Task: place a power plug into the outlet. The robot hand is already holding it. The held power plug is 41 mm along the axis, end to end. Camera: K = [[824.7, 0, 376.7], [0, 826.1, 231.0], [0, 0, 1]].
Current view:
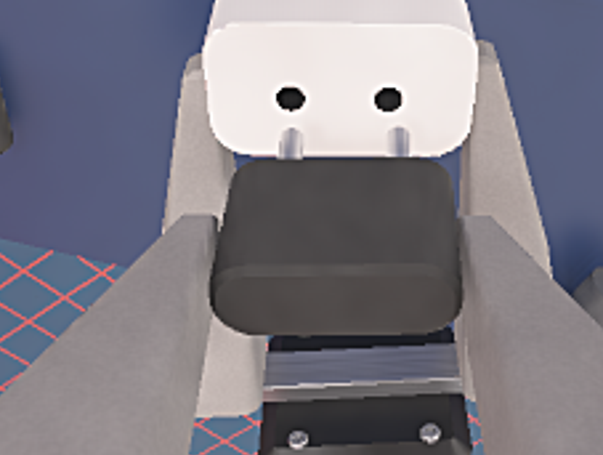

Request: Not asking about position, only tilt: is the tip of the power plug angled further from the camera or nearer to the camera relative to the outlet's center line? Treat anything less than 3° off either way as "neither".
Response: neither
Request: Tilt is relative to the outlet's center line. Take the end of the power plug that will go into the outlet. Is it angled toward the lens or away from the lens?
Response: Toward the lens
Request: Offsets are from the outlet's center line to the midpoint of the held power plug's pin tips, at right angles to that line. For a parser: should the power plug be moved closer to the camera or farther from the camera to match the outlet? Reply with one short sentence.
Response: It should be moved farther from the camera.
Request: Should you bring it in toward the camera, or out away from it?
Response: Out away from it
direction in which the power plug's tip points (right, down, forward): [0.01, -0.68, 0.73]
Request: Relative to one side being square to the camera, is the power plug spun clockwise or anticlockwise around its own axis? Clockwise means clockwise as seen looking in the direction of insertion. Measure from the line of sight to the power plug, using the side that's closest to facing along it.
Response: anticlockwise
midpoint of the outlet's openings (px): [339, 99]
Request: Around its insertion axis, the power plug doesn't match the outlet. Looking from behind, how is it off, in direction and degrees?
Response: Counter-clockwise by 3°
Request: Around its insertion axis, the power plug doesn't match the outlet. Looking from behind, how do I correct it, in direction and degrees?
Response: Clockwise by 3°
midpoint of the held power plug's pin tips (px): [345, 135]
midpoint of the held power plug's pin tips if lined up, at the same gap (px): [339, 143]
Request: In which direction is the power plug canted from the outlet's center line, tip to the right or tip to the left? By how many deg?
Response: 2° right
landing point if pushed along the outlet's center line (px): [344, 92]
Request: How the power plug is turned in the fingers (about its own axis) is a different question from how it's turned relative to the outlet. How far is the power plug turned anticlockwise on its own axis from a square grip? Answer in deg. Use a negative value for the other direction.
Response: +3
